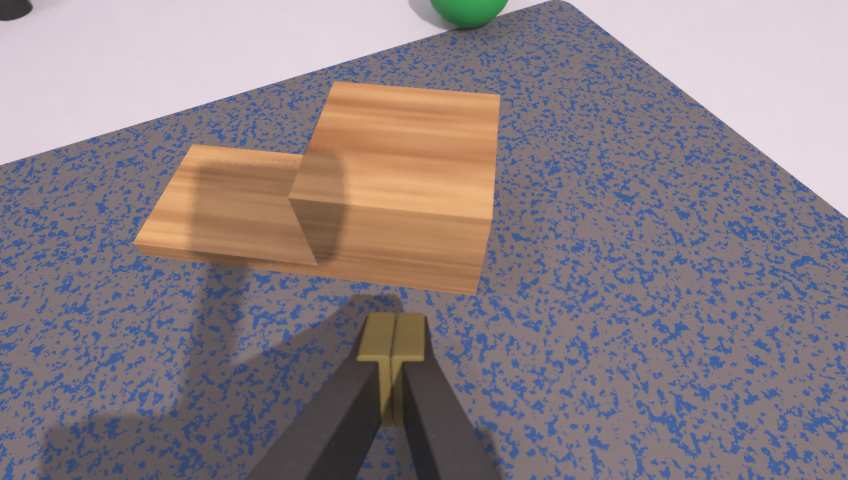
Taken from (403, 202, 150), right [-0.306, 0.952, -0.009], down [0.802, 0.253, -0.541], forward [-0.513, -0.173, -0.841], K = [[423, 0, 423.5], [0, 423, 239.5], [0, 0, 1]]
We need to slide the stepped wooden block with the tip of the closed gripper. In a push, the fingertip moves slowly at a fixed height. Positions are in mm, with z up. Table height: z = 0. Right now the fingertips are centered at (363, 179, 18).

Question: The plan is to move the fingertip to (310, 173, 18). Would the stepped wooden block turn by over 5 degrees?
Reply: Yes.

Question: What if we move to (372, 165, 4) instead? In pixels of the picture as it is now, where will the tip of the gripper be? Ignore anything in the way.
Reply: (353, 370)

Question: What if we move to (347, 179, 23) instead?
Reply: (412, 294)

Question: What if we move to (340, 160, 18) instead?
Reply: (369, 269)
